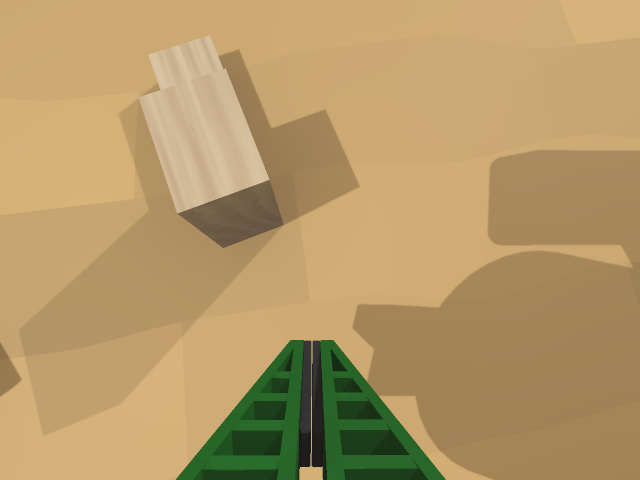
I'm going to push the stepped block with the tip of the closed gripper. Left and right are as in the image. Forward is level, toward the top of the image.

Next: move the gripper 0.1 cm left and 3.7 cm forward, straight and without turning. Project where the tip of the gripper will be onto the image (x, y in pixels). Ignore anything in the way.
(309, 226)

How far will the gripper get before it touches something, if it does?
All the way

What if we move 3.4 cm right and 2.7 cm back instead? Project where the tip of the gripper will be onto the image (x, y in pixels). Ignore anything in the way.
(440, 460)

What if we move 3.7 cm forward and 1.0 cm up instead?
(312, 215)

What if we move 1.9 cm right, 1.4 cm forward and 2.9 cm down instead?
(363, 304)

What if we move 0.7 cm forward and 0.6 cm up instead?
(312, 328)

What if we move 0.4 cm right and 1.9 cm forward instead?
(326, 283)

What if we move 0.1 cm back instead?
(311, 357)
